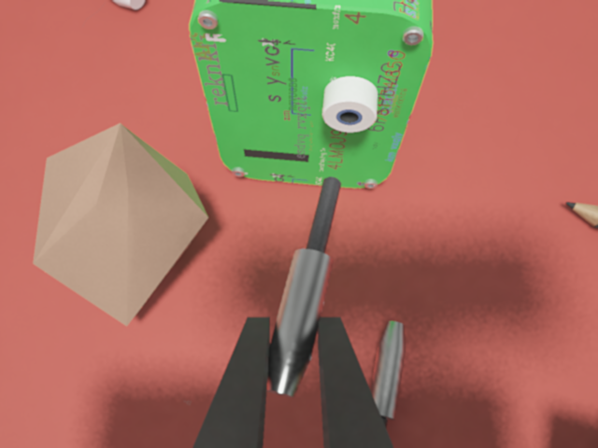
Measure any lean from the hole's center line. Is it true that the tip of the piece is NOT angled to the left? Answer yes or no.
yes

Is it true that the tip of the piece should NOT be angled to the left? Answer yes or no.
no

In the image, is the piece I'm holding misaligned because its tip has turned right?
Yes

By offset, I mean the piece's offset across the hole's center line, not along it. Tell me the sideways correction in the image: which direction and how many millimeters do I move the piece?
Right, 3 mm

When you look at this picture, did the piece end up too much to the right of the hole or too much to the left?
left

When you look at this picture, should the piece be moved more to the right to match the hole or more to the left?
right

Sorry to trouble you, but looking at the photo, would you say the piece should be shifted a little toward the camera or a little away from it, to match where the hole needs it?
away

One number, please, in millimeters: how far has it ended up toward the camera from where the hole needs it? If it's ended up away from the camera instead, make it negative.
+9 mm
